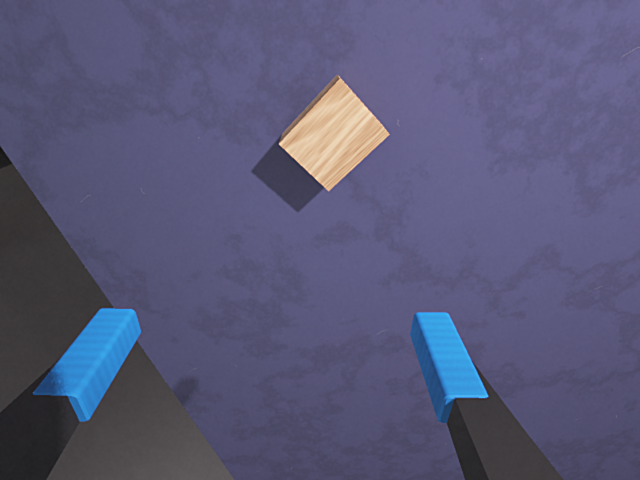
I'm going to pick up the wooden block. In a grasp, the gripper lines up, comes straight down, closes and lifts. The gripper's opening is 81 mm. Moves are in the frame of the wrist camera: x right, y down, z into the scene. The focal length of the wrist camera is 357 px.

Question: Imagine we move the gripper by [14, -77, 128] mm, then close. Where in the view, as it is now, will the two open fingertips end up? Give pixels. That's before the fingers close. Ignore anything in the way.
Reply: [259, 158] and [383, 161]

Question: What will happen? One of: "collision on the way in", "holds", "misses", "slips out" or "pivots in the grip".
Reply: slips out

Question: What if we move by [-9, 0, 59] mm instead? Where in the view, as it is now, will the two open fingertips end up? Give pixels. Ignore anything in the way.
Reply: [184, 292] and [360, 294]

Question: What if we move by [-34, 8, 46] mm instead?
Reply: [112, 316] and [303, 318]
